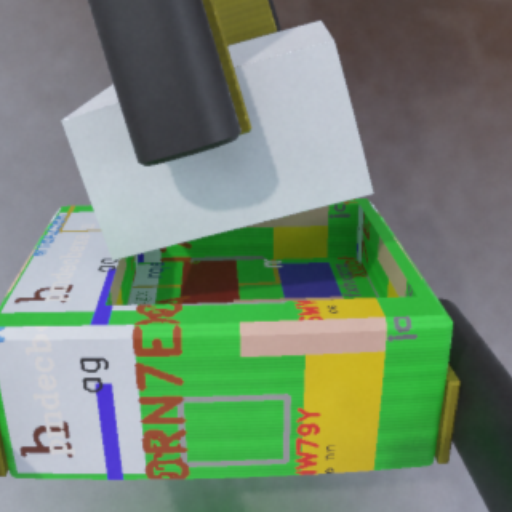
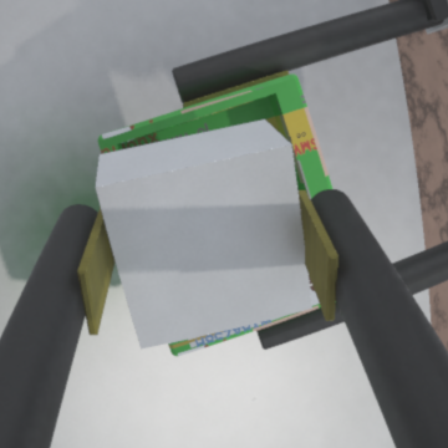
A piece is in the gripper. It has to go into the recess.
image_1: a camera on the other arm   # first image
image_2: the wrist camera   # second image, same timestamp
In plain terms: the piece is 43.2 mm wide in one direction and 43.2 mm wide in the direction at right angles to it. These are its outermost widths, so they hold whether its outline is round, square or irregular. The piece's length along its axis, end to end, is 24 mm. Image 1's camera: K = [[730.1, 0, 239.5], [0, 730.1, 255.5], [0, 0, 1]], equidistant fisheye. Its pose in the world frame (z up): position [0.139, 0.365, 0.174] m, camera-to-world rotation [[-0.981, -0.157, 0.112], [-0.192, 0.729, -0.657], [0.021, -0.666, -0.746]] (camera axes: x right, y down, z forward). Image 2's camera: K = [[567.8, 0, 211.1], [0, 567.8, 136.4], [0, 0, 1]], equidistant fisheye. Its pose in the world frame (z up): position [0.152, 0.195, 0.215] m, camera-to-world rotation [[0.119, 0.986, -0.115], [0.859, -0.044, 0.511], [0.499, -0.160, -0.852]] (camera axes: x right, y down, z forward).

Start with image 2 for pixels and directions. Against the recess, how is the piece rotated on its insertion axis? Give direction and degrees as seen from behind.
Clockwise 6°
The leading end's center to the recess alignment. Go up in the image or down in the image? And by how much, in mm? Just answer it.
Up, 3 mm
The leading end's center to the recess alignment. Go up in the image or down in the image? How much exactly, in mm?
Up, 3 mm
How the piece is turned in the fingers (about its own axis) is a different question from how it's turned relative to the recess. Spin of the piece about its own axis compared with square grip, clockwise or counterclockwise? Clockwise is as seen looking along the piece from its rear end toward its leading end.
Counterclockwise
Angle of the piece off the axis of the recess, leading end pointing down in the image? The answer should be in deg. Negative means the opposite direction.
-15
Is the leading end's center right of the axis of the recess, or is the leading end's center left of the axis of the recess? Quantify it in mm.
Left, 8 mm
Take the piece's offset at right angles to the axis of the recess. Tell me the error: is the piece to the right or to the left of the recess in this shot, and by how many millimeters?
To the left, 8 millimeters
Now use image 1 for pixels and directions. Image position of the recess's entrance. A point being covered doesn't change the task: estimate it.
(254, 245)
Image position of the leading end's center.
(246, 187)
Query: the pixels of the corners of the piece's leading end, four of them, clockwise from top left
(157, 184), (351, 132), (373, 193), (112, 260)
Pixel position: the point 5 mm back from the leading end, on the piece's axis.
(239, 162)
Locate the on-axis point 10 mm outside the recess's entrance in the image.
(253, 191)
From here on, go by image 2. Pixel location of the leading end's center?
(198, 213)
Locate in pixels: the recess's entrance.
(223, 198)
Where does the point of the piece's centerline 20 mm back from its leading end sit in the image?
(209, 246)
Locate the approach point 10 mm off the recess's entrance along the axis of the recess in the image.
(227, 201)
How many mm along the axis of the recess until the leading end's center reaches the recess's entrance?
8 mm
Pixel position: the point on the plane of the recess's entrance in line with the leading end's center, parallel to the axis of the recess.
(196, 209)
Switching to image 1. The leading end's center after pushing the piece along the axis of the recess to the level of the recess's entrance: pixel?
(247, 230)
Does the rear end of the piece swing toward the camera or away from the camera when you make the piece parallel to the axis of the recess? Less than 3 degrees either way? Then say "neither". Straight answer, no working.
neither
